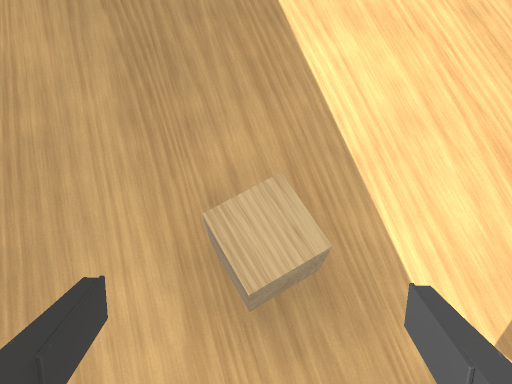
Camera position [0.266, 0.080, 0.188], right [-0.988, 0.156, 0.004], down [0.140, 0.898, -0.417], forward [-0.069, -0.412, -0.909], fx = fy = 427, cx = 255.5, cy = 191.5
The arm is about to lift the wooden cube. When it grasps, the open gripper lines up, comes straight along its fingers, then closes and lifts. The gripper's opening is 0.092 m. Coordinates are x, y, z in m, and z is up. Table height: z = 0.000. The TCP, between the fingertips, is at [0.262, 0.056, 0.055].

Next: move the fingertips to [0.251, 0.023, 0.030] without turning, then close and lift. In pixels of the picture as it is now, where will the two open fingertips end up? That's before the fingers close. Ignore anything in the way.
[152, 221] and [386, 226]

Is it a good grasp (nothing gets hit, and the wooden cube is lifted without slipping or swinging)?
Yes

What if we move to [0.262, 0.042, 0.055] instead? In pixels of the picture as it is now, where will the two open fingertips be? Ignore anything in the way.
[106, 252] and [392, 259]

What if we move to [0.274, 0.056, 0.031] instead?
[93, 314] and [352, 321]

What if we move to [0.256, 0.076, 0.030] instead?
[148, 366] and [417, 373]
